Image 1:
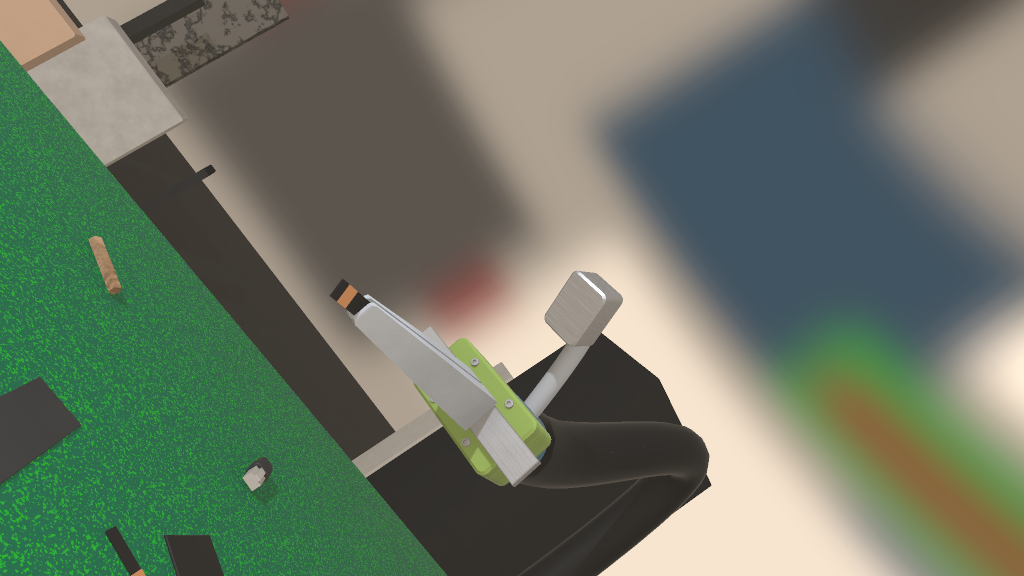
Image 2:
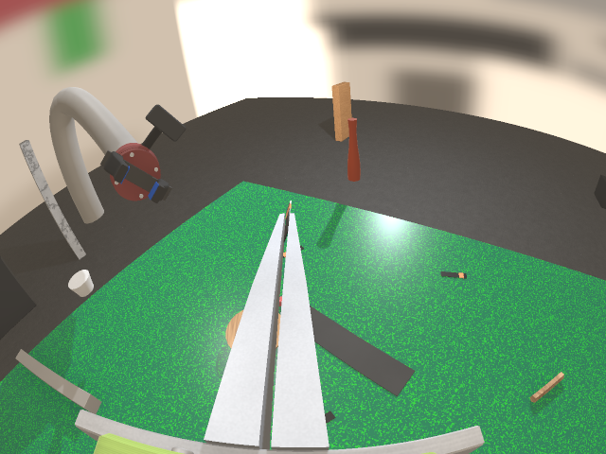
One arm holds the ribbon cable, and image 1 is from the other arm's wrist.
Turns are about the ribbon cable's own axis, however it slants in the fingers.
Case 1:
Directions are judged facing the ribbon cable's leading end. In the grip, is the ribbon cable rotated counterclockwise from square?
yes
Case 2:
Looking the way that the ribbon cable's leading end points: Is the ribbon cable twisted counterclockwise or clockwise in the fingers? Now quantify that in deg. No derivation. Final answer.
18° clockwise
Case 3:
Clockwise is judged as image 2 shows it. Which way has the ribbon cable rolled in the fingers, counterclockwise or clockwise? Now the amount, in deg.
18° clockwise
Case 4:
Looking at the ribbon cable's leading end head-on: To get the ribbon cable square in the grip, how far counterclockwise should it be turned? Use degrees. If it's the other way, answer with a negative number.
-18
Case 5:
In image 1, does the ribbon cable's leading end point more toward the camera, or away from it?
toward
